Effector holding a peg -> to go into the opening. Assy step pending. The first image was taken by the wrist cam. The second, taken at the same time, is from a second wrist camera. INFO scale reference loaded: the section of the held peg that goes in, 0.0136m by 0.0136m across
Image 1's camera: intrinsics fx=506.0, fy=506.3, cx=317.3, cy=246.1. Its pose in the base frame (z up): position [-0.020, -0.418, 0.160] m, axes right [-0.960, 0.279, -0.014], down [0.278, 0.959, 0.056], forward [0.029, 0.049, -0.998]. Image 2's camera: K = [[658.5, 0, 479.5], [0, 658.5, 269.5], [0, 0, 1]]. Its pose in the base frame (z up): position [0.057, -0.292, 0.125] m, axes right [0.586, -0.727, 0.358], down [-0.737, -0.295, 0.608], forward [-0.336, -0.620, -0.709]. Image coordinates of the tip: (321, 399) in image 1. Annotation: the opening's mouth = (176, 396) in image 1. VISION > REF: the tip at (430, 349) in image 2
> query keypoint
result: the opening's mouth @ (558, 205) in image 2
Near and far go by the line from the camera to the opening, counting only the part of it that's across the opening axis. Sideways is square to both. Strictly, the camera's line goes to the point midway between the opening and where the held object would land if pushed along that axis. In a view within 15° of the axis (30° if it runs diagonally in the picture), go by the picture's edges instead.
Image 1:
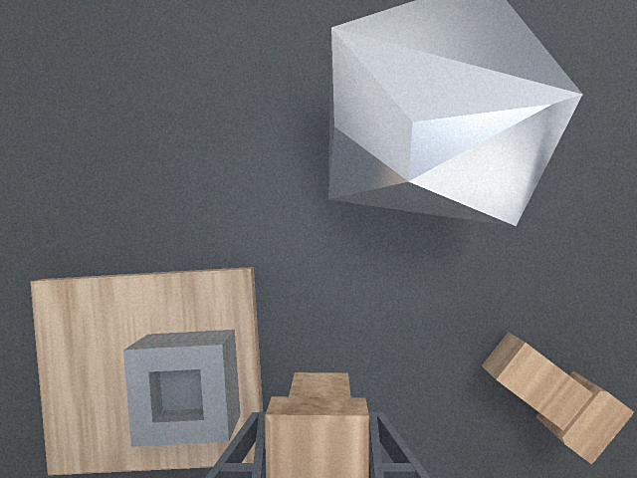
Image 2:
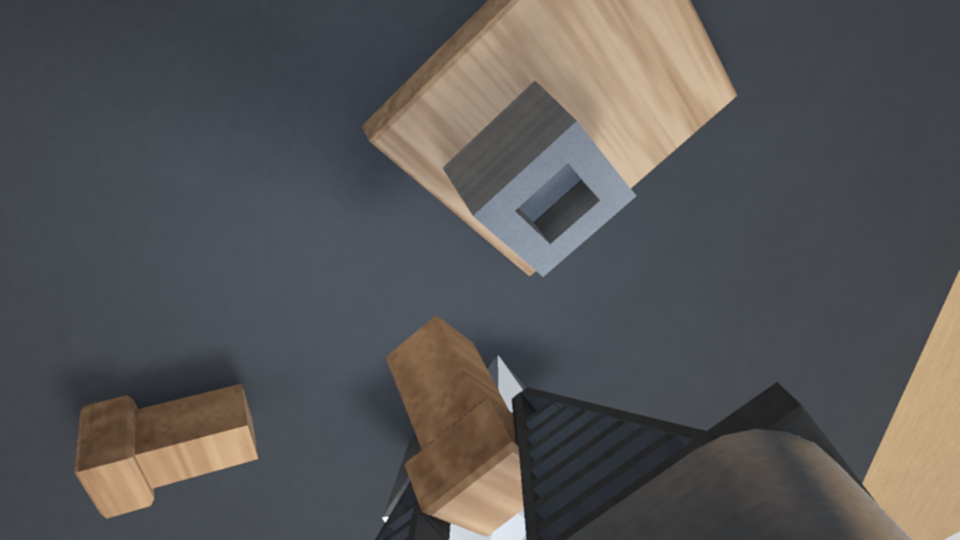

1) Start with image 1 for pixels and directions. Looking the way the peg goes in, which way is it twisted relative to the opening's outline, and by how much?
Clockwise, 3°

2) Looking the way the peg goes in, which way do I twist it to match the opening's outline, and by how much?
Counterclockwise, 3°

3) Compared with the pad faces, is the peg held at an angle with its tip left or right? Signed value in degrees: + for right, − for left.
2

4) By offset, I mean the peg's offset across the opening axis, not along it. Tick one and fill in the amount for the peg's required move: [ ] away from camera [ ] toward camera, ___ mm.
Away from camera, 17.4 mm

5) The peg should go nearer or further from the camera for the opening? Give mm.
Further, 17.4 mm.

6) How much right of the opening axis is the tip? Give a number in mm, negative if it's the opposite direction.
35.1

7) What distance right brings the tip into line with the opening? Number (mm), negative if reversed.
-35.1

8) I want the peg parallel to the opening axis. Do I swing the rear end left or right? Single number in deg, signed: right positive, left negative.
1

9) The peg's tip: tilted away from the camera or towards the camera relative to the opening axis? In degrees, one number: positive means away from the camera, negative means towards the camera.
0
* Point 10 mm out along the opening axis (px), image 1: (164, 410)
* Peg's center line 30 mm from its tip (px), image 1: (317, 453)
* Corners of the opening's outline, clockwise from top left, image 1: (148, 371), (200, 369), (204, 420), (152, 422)
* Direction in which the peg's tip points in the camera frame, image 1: [0.03, -0.05, 1.00]
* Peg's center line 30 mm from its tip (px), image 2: (485, 467)
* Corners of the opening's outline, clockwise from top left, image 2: (514, 210), (567, 162), (600, 200), (550, 244)
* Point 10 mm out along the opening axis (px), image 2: (581, 233)
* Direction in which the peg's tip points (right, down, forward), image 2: [-0.37, -0.60, 0.71]
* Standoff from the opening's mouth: 7.1 mm
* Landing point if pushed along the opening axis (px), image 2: (420, 326)
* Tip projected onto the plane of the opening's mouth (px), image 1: (321, 389)
